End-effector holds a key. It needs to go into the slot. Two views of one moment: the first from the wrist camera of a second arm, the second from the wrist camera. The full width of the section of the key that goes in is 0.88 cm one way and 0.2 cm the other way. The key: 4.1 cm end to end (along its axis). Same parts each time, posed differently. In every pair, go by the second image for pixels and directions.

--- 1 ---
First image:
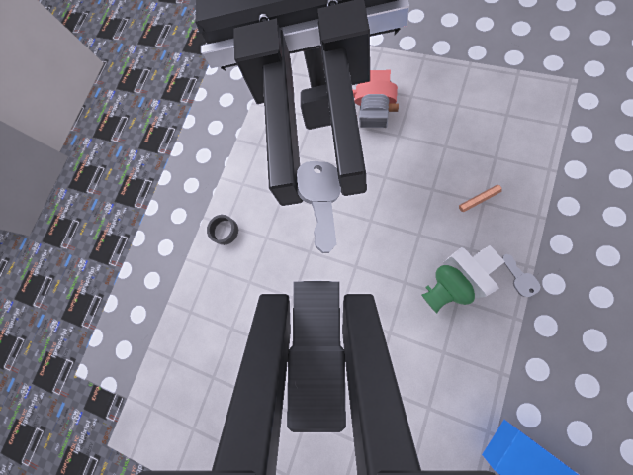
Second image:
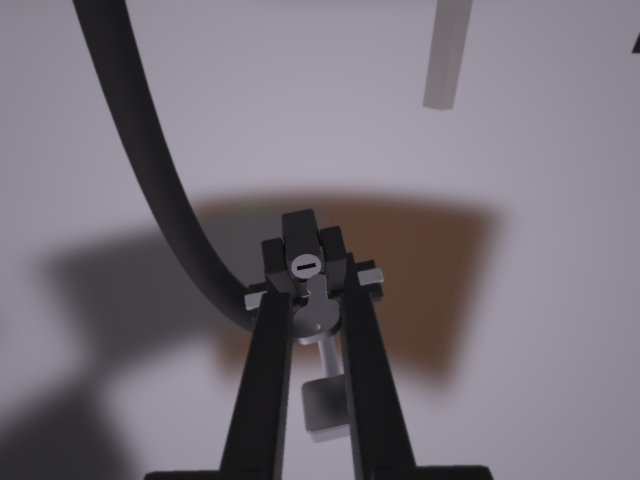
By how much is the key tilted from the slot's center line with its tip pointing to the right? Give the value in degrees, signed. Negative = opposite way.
5.6
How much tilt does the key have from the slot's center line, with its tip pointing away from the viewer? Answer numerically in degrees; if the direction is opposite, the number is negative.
6.5
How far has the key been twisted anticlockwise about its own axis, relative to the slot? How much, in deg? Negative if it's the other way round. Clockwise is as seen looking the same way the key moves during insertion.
11.5
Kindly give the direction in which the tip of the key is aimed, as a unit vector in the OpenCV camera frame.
[-0.02, -0.43, 0.90]
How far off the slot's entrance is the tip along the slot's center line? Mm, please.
11.8 mm

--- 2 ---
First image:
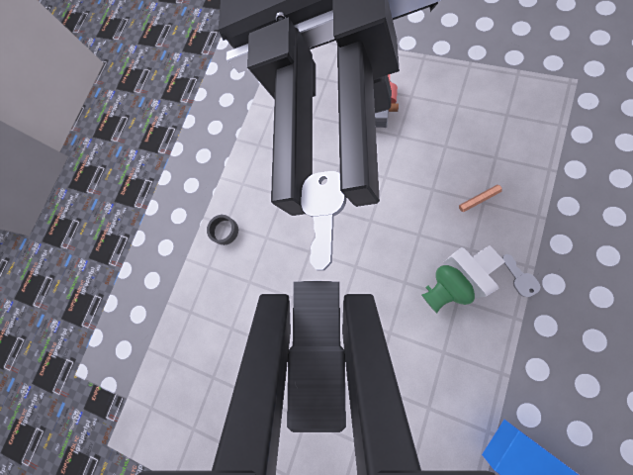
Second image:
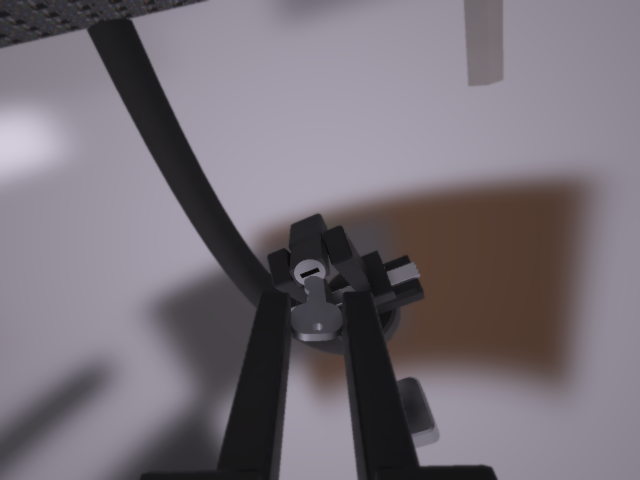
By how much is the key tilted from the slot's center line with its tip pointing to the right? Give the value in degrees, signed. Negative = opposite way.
-1.4
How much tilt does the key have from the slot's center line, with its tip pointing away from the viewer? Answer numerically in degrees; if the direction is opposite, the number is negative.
3.9
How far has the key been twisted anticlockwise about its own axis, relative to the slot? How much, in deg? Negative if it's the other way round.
-23.6
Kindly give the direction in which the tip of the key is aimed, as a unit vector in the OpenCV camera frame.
[-0.06, -0.40, 0.91]
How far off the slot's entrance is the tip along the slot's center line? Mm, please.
4.6 mm

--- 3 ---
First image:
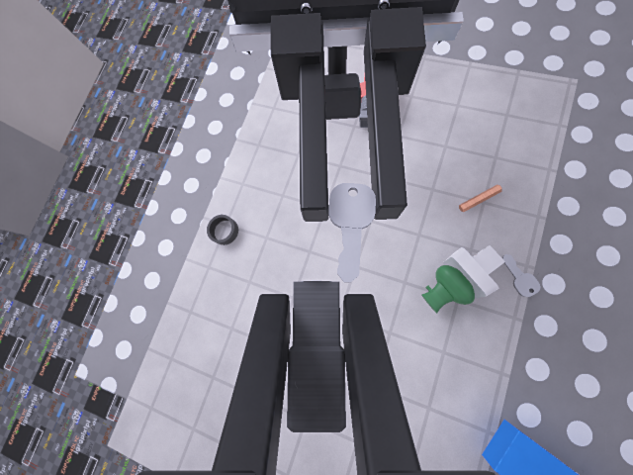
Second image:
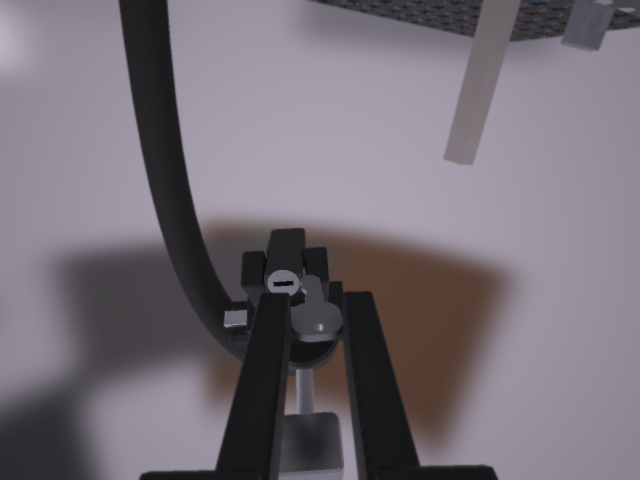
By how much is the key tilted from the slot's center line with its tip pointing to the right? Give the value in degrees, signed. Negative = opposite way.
-4.7
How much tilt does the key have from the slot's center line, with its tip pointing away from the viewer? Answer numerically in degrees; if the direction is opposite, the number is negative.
0.6
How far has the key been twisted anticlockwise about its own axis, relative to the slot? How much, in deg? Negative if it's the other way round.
-2.7
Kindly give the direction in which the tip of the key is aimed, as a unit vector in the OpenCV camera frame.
[-0.12, -0.42, 0.90]
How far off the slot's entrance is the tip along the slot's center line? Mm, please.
0.3 mm
